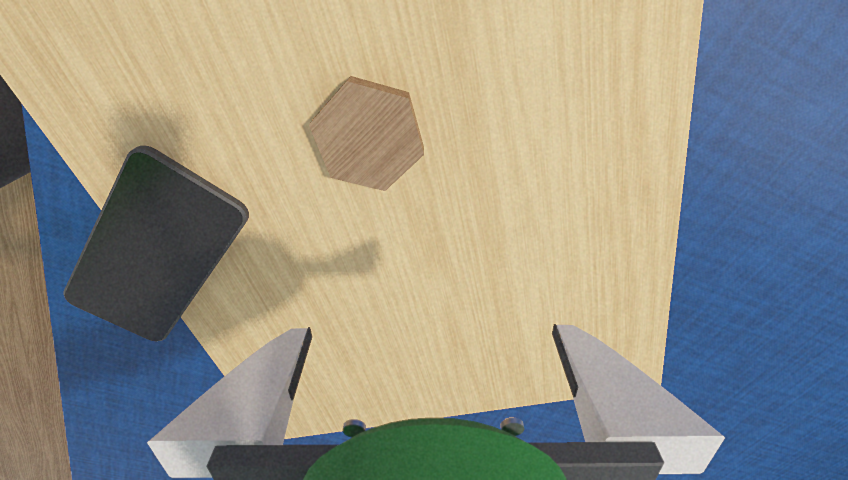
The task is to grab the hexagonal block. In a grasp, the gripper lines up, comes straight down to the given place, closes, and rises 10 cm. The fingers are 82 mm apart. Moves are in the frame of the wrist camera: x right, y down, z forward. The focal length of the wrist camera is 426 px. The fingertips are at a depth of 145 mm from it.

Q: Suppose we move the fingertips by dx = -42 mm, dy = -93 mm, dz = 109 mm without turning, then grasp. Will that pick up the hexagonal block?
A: Yes

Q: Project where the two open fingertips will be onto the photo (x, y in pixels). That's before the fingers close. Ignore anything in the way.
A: (289, 137) and (426, 135)

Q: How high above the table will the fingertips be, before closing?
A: 3 mm

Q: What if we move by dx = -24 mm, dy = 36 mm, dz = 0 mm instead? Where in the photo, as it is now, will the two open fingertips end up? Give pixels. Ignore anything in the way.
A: (242, 437) and (482, 434)

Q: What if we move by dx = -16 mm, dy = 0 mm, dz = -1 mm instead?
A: (264, 332) and (507, 329)
